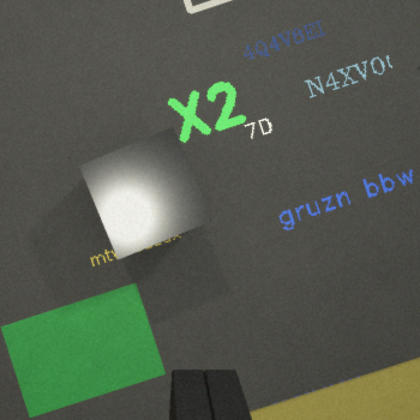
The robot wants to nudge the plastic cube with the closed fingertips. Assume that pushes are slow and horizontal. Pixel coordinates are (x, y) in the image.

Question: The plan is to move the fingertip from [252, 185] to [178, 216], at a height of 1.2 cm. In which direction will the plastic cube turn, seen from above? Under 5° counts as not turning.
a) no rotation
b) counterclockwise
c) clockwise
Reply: c
